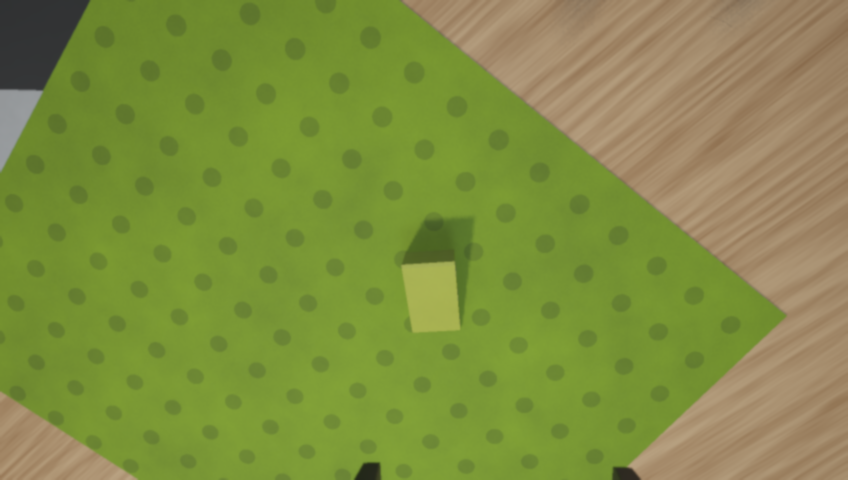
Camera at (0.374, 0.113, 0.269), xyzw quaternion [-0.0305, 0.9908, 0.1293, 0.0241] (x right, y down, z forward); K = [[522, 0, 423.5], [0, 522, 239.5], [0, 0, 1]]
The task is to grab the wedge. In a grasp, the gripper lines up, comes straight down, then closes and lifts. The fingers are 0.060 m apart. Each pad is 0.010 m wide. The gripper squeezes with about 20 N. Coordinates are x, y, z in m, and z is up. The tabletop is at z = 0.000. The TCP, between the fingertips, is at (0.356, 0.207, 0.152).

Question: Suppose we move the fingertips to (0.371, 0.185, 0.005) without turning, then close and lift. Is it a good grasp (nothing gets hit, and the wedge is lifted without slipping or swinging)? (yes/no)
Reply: no
